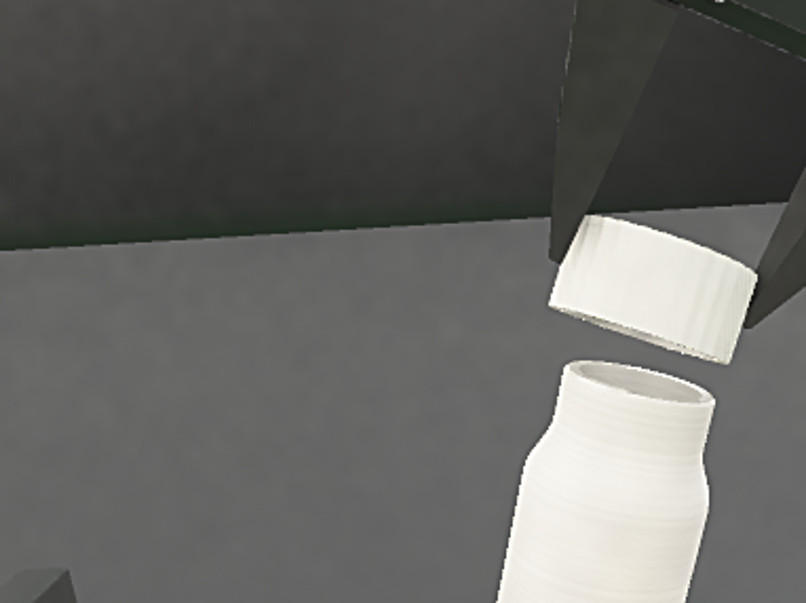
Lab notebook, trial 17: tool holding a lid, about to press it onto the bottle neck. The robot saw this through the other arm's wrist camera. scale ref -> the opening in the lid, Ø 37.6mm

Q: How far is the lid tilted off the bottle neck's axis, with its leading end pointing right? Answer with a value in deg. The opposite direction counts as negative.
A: -5
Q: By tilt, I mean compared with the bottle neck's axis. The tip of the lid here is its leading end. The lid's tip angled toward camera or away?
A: toward
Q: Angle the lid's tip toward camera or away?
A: away
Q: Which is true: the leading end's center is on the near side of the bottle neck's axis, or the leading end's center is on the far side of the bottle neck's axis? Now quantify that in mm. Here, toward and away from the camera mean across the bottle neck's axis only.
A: Unclear from this view: probably between 16.0 mm to the near side and 4.0 mm to the near side. I'd look again from closer, or from another side.
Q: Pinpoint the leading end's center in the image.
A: (639, 335)
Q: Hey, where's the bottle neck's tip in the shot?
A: (640, 381)
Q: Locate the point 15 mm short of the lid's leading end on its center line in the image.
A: (659, 272)
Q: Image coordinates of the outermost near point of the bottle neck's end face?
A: (638, 395)
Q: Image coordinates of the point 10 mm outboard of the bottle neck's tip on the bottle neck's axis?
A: (650, 340)
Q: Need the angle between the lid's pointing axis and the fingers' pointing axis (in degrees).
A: 37
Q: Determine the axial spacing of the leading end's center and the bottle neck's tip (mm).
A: 11.4
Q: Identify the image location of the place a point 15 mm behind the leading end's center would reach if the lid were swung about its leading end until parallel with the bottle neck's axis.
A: (653, 270)
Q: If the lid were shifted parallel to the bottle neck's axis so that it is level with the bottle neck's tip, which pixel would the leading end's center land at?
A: (628, 383)
